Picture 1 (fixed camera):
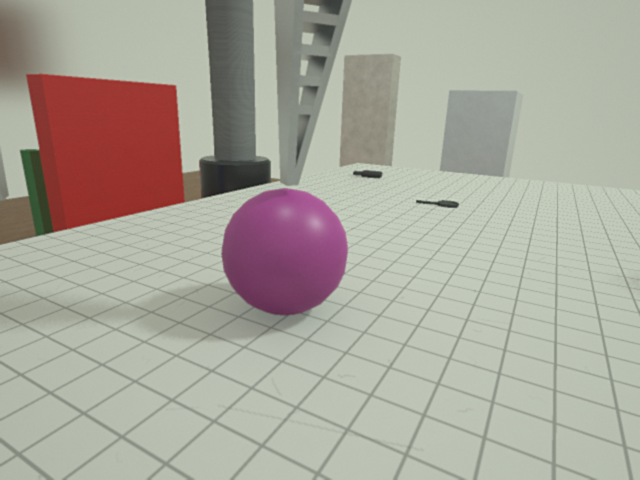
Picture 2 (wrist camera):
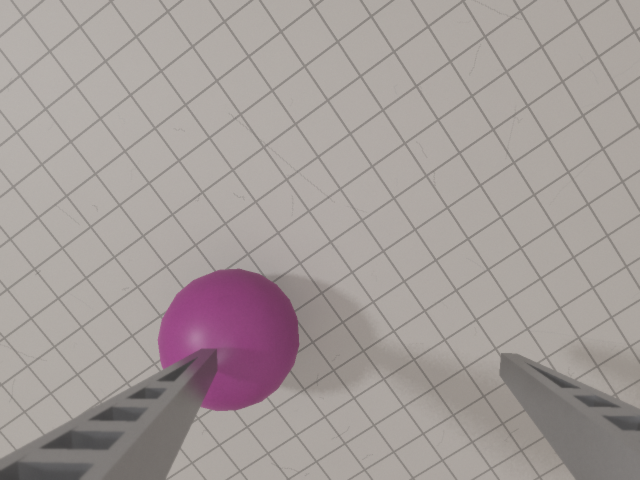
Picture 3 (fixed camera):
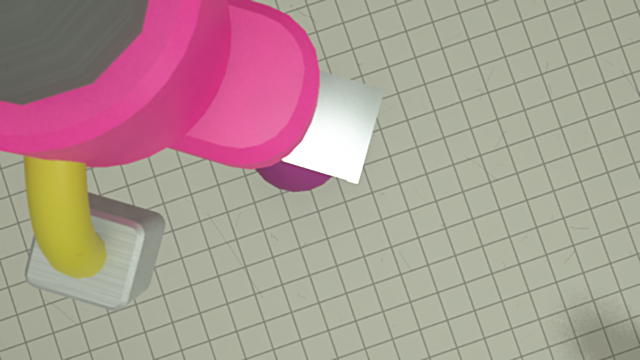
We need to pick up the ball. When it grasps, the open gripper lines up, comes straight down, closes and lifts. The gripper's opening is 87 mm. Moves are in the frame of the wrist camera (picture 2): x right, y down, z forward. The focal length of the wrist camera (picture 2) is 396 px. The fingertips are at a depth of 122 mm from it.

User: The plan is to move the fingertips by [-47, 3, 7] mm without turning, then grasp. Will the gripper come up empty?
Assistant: Yes
